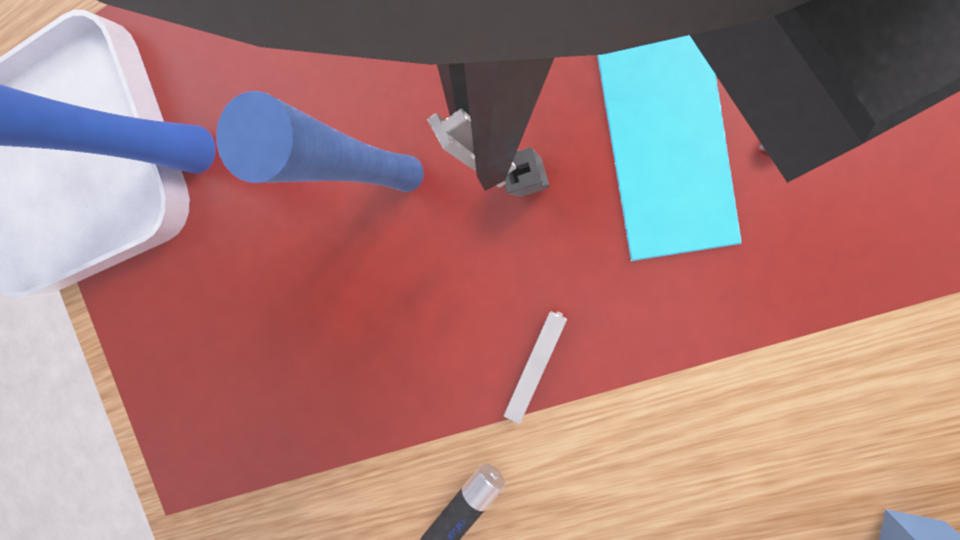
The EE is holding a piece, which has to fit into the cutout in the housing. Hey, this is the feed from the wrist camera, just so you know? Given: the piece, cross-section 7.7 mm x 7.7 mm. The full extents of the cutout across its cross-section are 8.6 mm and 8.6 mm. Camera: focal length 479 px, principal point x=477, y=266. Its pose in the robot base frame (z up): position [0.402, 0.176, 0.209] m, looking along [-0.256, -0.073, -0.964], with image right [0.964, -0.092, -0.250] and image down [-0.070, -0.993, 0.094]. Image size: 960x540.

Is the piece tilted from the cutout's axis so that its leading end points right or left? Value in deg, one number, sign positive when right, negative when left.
2
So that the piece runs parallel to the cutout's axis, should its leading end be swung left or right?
Left
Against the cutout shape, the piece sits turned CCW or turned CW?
CCW
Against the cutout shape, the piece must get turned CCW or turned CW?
CW
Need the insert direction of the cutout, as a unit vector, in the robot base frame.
[0.00, 0.00, -1.00]
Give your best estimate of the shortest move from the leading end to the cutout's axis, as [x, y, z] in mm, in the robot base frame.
[0.1, 3.1, 0.0]
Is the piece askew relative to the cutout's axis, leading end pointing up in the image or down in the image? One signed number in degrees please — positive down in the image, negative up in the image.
5
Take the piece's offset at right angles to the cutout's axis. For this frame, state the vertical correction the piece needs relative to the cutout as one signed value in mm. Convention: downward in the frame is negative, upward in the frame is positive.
+3.1 mm
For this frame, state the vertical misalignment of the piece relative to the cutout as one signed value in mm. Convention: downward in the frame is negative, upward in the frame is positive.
-3.1 mm
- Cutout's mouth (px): x=518, y=170
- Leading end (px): x=504, y=171
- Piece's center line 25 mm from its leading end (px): x=483, y=152
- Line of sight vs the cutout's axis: 11°
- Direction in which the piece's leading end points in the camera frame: [0.28, 0.00, 0.96]
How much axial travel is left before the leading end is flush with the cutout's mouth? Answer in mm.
Unclear when looking along the axis: roughly 17 to 36 mm. A side view would settle it.
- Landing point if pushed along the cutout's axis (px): x=519, y=178
